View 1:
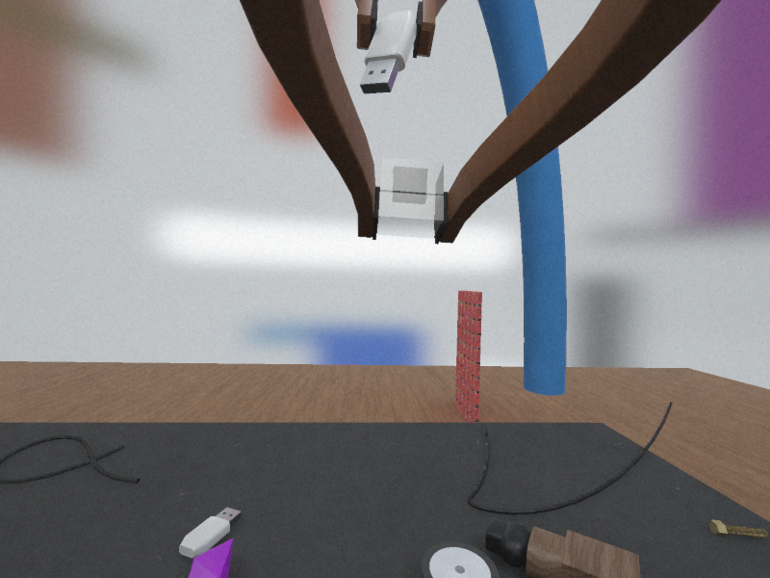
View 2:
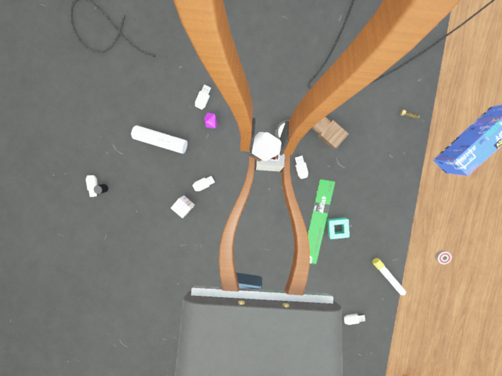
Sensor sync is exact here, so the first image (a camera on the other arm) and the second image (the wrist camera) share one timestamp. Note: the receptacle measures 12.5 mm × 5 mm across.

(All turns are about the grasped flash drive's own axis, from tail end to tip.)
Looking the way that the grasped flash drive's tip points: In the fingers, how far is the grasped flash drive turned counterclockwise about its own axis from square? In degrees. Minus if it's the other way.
-24

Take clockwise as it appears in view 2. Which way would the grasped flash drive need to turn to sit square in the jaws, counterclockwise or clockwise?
counterclockwise

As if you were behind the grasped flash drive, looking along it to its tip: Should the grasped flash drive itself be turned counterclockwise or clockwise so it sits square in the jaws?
counterclockwise

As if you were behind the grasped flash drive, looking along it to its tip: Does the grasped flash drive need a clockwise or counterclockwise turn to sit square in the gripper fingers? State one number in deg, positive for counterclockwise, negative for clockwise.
24
